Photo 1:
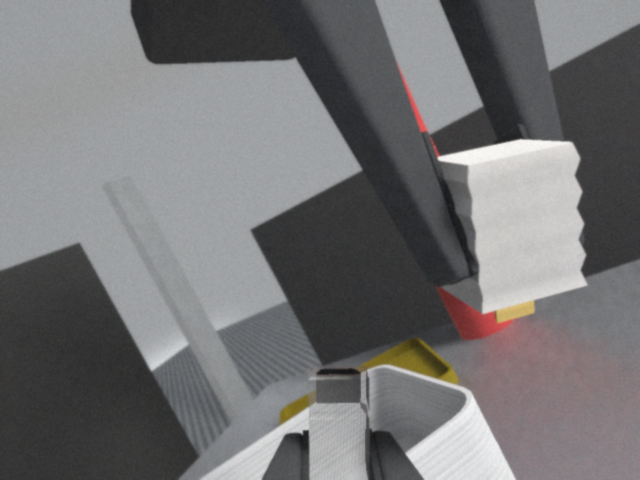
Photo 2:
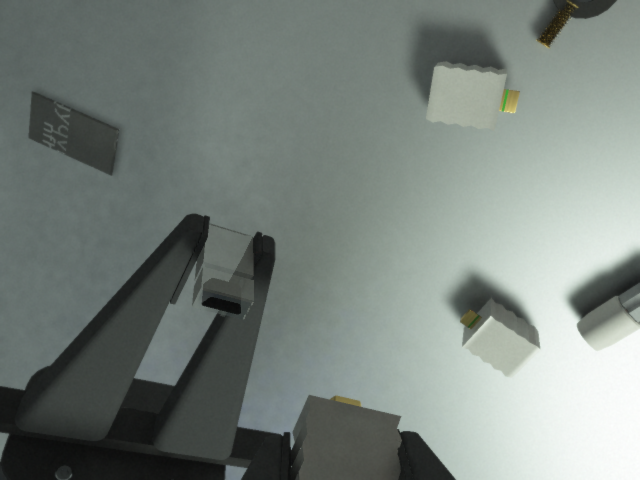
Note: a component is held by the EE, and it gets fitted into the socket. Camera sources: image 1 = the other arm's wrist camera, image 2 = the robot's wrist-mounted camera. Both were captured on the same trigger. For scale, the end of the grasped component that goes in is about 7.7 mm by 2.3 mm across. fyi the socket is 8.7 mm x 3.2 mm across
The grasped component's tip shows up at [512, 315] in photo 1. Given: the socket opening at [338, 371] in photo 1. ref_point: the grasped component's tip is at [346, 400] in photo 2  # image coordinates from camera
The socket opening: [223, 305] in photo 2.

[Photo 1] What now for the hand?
Swing the component's back end 8 deg to the right and 8 deg away from the viewer, pivoting on its tip. Twist it 12 deg clockwise, as seen from its back end. Move the component 32.1 mm to the left. Then push it straight in.
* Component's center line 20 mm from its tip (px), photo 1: [502, 209]
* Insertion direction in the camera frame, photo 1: [0.01, 0.99, 0.13]
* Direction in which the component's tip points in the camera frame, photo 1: [0.17, 0.95, 0.25]
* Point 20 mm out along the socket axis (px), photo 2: [219, 383]
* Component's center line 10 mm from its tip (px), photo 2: [343, 442]
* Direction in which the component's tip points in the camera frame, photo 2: [0.10, -0.65, 0.75]
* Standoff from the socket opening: 12.5 mm
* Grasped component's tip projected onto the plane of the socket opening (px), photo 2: [339, 355]
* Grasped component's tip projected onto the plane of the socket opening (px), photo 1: [510, 381]
